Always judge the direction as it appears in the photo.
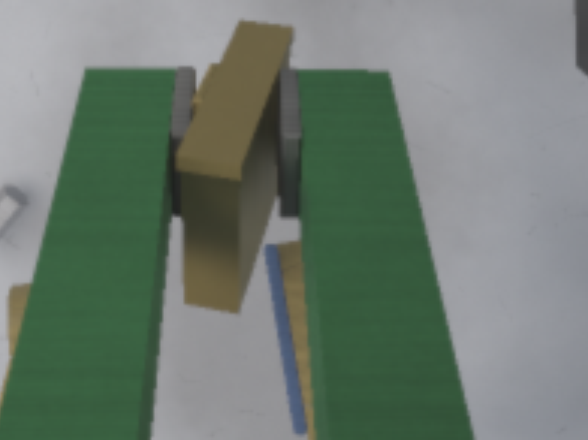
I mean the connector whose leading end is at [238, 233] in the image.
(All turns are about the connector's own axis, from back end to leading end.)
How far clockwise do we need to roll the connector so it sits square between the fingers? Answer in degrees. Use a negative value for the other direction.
-13
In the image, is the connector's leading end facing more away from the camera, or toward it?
Away
